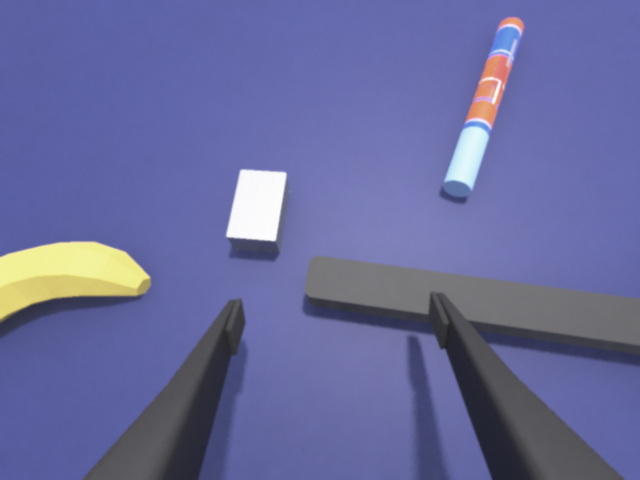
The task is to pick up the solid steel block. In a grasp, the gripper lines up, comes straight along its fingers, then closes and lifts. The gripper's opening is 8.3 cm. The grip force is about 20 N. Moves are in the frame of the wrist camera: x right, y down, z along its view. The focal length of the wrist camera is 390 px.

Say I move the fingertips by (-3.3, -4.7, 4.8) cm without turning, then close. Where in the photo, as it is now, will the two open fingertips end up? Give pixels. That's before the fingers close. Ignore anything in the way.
(203, 214) and (348, 208)

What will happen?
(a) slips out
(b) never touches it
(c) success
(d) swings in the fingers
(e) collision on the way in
c

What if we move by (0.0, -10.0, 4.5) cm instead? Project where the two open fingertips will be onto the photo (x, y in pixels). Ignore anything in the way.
(259, 119) and (406, 111)

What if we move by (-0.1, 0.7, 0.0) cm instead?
(241, 325) and (426, 319)

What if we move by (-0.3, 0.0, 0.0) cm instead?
(237, 310) and (422, 304)
